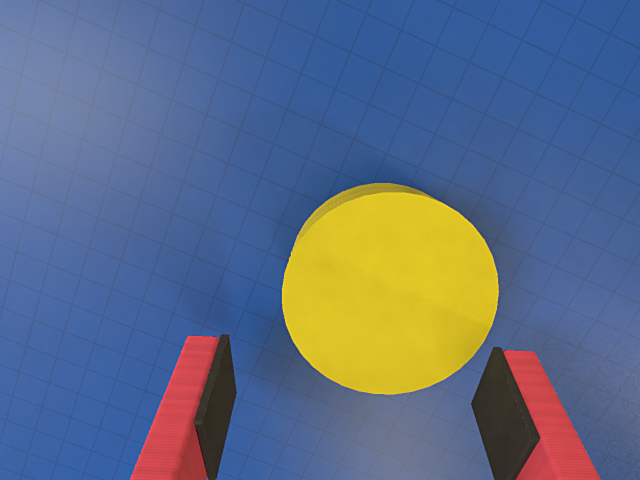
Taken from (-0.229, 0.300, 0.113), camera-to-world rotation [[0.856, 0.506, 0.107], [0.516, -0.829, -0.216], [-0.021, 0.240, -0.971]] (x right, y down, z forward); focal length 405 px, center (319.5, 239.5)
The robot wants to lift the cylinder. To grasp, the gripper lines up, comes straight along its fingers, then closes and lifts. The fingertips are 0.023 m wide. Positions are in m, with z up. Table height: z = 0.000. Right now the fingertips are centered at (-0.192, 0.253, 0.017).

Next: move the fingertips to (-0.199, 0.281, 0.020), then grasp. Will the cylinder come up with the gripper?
Yes.

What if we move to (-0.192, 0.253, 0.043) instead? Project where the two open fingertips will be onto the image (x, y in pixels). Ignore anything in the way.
(204, 433) and (527, 449)

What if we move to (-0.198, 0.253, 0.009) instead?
(222, 338) and (453, 349)

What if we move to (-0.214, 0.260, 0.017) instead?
(167, 303) and (423, 314)

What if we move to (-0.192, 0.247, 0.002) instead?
(234, 354) and (449, 364)
